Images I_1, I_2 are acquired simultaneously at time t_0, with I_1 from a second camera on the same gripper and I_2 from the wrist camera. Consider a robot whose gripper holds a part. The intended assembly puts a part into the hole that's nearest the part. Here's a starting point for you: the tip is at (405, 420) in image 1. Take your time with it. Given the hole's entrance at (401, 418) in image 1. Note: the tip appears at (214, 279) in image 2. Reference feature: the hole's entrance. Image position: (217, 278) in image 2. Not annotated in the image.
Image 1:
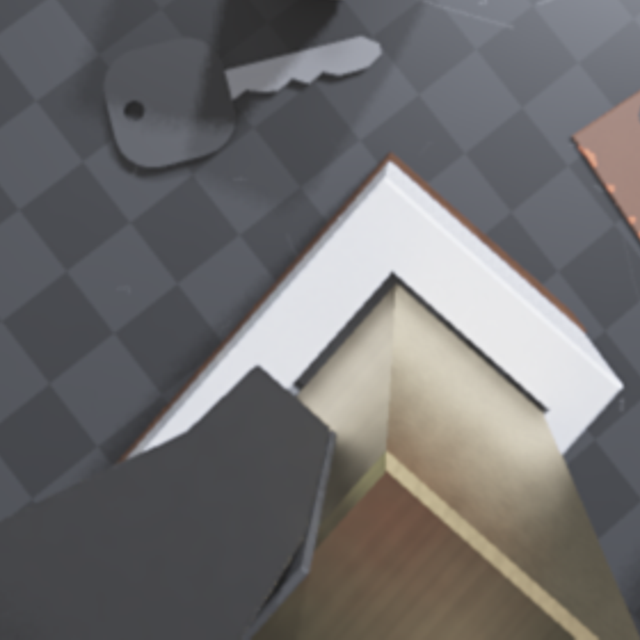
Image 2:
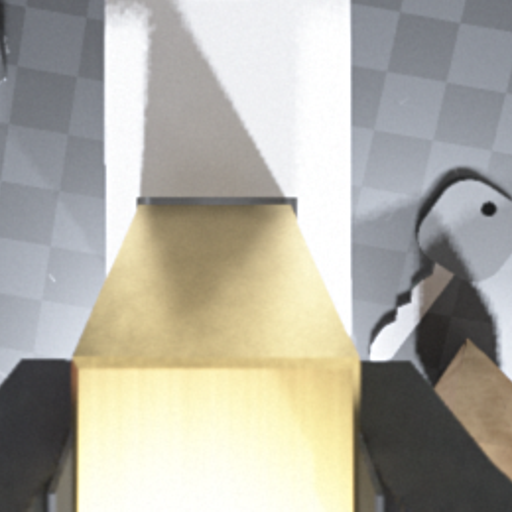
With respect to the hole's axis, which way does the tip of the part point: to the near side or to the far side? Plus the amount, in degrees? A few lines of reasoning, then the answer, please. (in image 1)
If it were straight, the part would be seen about 18° from end-on
It's seen about 18° from end-on
Its rear end leans 18 - 18 = 0°
Final answer: 0°
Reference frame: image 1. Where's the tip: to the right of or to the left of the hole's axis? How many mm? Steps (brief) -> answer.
Tip at (405, 420), hole at (401, 418)
Gap along the axis ≈ 0.2 mm
Pushed straight in, it lands at (405, 420)
Its miss has a component of 3.4 px right
Scale that way ≈ 7.07 px/mm
Offset = 3.4 / 7.07 = 0.5 mm
Final answer: right, 0.5 mm
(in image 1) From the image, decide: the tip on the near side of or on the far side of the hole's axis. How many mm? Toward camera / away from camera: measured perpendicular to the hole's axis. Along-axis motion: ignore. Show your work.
Image 1: tip at (405, 420), hole at (401, 418)
Image 2: tip at (214, 279), hole at (217, 278)
Let g be the gap along the axis, d the offset away from image 1's camera, and s the offset to the right in image 1
s ≈ 0.5 mm
In image 1 it looks 0.3 mm out along the axis: 0.31 g + 0.95 d - 0.01 s = 0.3
In image 2 it looks 0.2 mm out along the axis: 0.3 g - 0.73 d + 0.62 s = 0.2
Solving: g = 0.2 mm, d = 0.2 mm
Final answer: far side, 0.2 mm
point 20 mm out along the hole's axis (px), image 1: (400, 472)
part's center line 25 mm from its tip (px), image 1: (404, 491)
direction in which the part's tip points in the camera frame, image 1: [0.01, 0.00, 1.00]
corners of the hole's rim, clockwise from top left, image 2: (135, 196), (298, 197), (298, 359), (136, 359)
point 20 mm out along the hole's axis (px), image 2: (217, 318)
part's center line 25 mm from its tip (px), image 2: (214, 332)
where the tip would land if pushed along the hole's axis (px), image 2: (214, 278)
